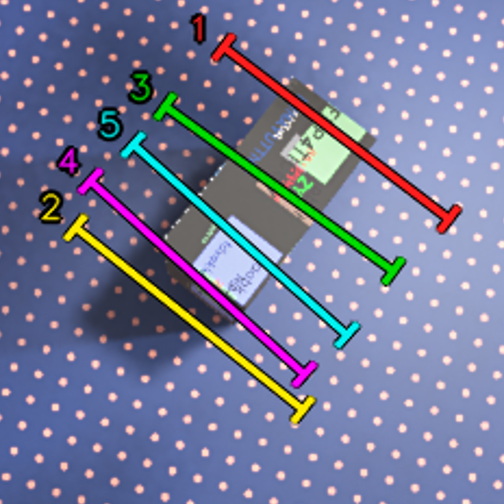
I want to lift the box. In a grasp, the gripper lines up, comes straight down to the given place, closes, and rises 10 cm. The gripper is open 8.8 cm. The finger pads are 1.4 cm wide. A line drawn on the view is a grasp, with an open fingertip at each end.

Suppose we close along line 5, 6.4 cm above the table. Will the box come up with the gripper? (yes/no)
yes
